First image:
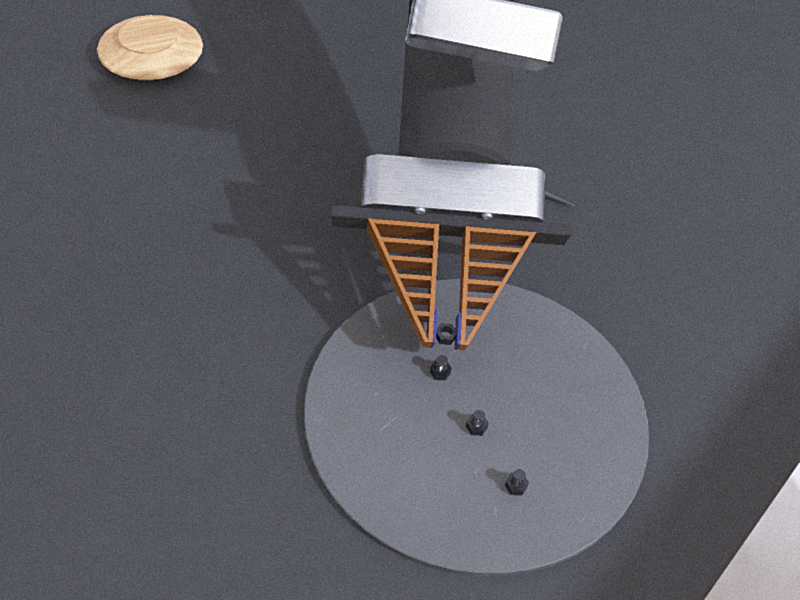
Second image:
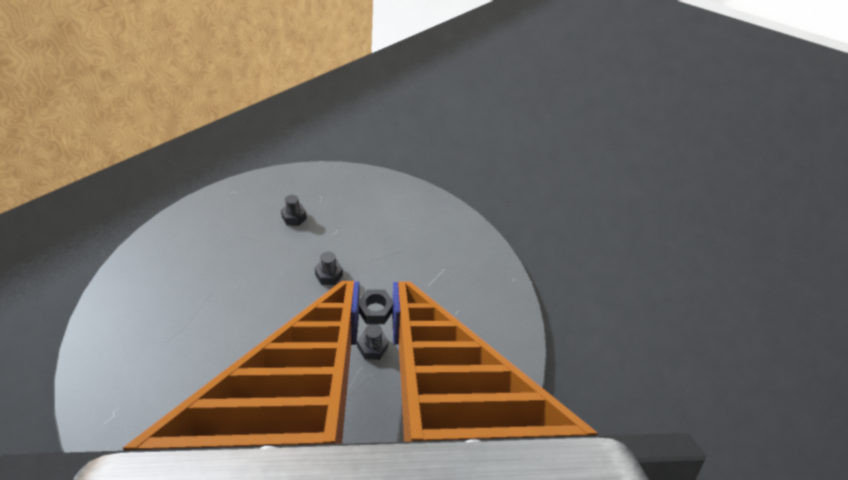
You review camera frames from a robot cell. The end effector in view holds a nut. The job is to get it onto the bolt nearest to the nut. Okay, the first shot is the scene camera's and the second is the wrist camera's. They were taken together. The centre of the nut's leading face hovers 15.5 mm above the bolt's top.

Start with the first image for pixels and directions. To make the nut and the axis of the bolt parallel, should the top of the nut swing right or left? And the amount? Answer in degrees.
left, 2°
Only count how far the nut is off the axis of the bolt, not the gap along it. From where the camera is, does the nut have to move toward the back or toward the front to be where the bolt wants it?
front
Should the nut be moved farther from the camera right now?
No
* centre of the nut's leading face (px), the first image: [445, 337]
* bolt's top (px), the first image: [442, 359]
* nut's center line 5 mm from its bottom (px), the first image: [446, 331]
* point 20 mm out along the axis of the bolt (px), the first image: [446, 335]
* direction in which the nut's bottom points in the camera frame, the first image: [-0.09, 0.60, 0.80]
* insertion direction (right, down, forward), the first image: [-0.06, 0.63, 0.77]
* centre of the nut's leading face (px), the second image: [375, 311]
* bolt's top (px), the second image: [373, 330]
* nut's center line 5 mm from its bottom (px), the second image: [375, 302]
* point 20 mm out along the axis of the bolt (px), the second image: [376, 296]
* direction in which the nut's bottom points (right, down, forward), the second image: [-0.08, 0.70, 0.71]
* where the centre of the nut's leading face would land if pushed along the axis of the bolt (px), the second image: [373, 337]
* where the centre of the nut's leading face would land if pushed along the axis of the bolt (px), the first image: [442, 355]
